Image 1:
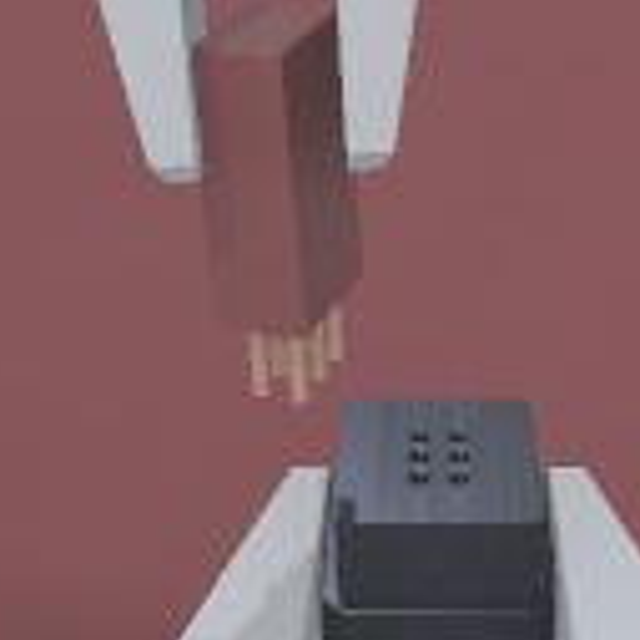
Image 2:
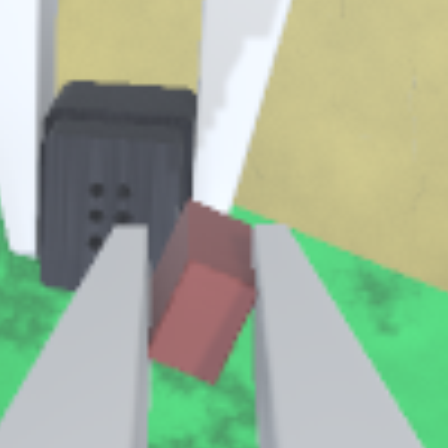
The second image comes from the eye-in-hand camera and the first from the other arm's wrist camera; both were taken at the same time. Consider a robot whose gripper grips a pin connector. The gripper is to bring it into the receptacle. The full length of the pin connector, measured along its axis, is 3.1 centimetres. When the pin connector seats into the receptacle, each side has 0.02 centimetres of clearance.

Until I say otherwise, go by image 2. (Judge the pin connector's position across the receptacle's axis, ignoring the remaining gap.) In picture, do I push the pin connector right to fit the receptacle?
No

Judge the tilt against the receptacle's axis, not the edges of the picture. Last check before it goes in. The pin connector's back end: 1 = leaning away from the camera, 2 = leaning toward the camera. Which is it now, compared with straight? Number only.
2

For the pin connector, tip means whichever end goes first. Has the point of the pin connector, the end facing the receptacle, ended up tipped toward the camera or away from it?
Away from it

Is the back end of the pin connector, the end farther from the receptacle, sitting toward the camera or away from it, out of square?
Toward the camera

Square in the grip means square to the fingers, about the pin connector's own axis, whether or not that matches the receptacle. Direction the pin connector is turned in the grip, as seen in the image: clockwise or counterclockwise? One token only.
clockwise

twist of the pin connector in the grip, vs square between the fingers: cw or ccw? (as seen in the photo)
cw

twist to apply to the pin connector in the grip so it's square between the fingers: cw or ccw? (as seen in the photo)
ccw

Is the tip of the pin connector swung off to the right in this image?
No.

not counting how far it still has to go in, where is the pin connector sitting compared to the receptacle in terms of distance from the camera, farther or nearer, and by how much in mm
nearer, 3.1 mm

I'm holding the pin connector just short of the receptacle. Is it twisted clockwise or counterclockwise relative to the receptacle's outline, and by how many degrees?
Clockwise, 20.5 degrees.
